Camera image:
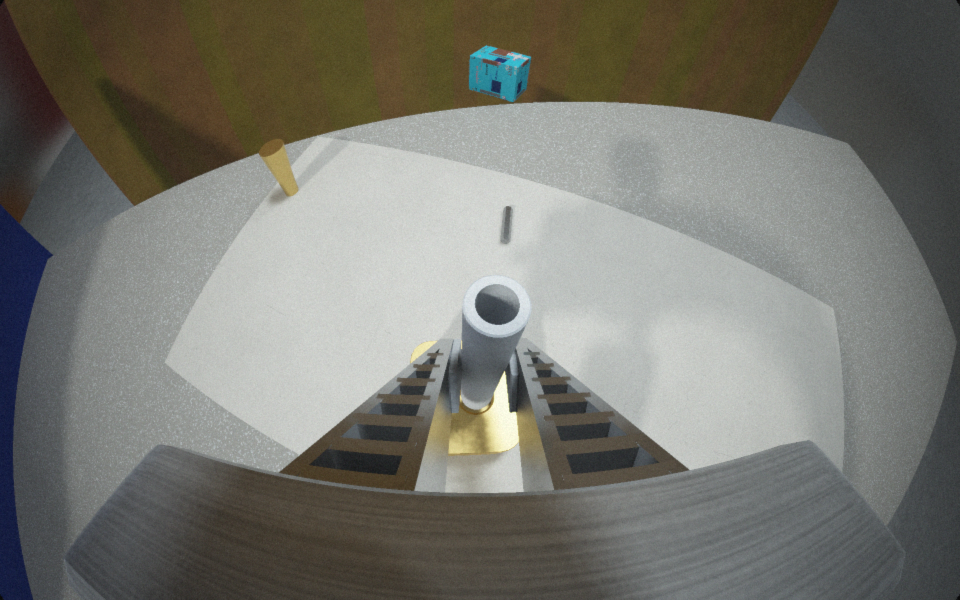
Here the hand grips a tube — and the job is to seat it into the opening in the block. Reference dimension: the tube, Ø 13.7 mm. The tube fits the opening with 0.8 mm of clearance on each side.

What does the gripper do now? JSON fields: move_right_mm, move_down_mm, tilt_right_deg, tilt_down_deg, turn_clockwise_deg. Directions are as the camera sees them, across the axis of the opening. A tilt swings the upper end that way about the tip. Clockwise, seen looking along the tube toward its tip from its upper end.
{"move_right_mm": 0.0, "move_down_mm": -0.5, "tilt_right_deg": -1, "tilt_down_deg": 0, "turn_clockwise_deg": 0}

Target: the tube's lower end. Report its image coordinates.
(476, 394)

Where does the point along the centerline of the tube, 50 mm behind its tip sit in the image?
(483, 363)

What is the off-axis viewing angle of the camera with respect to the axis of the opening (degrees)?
11°

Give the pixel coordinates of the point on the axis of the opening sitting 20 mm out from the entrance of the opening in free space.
(477, 387)

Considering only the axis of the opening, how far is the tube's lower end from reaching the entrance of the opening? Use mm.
Can't tell exactly when looking along the axis: about 0 to 10 mm. A look from the side would settle it.

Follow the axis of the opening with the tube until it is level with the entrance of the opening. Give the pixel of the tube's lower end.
(475, 397)

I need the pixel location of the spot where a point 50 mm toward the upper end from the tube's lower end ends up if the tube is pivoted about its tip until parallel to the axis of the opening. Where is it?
(482, 362)
